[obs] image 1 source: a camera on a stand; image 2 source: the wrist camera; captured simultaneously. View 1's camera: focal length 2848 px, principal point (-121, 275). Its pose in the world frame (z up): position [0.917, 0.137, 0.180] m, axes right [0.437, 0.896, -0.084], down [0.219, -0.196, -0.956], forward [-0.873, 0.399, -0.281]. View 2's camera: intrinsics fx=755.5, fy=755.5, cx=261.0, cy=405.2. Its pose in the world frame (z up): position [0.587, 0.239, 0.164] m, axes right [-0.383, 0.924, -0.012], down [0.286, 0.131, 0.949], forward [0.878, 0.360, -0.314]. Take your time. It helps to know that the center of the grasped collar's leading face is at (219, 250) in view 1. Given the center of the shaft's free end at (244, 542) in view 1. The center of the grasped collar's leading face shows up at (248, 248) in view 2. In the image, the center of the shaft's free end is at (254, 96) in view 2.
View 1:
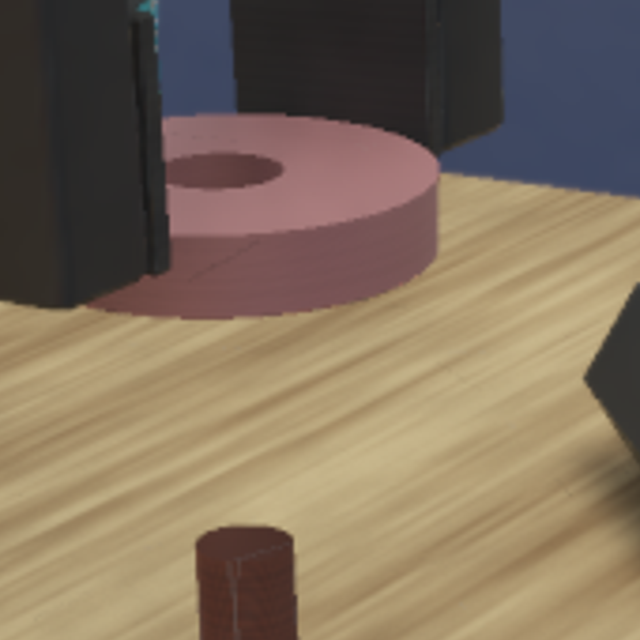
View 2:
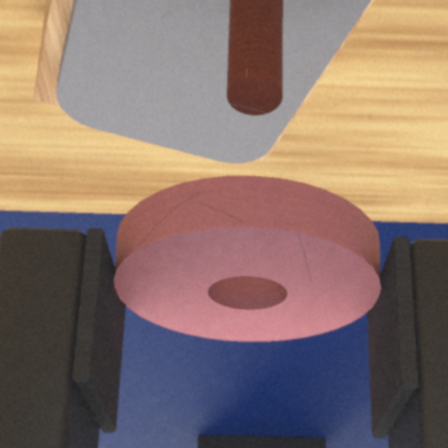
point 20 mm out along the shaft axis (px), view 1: (234, 354)
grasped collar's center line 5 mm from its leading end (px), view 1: (218, 201)
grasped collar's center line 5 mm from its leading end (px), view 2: (248, 276)
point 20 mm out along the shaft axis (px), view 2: (252, 194)
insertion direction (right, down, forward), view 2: [0.01, -0.95, 0.31]
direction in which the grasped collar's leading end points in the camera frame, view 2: [0.02, -0.96, 0.28]
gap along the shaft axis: 30.8 mm
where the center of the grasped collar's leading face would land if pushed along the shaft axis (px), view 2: (251, 93)
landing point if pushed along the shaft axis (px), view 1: (235, 543)
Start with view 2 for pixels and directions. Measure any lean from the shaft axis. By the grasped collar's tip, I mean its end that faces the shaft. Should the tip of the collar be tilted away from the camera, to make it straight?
Yes
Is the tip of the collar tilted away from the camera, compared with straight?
No
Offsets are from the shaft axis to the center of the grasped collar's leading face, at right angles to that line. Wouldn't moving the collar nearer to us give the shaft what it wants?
No
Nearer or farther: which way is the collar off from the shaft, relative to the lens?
Nearer
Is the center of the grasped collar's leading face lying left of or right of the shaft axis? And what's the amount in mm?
left, 0.5 mm
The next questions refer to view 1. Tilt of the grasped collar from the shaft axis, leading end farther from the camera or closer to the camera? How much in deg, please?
farther, 1 degree
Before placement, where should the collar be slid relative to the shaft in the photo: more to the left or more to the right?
It should be slid more to the right.
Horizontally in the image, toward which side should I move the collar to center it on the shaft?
The right.
